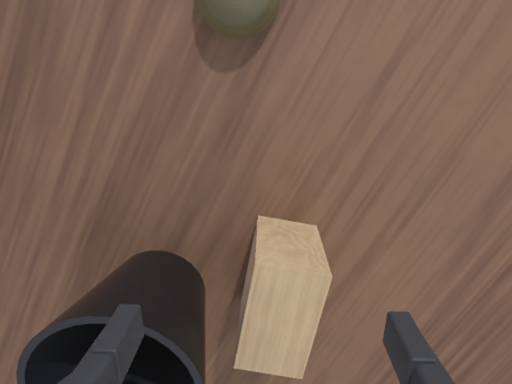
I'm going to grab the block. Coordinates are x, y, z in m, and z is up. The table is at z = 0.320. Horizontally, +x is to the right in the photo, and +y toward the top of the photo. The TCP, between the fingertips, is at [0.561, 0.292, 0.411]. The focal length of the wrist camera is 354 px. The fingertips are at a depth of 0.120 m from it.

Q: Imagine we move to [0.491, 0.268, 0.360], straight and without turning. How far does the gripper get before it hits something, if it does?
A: About 0.028 m
